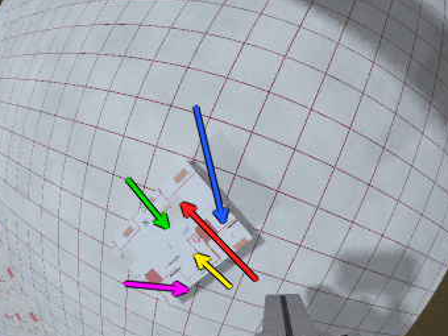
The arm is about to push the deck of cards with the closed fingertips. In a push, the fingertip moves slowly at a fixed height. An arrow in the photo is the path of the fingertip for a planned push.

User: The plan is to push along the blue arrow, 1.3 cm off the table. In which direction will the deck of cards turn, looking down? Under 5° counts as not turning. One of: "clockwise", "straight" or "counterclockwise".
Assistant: clockwise

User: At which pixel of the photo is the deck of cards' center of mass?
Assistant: (176, 238)

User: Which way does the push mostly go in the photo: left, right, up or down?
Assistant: down

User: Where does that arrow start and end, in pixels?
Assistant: From (196, 107) to (223, 220)
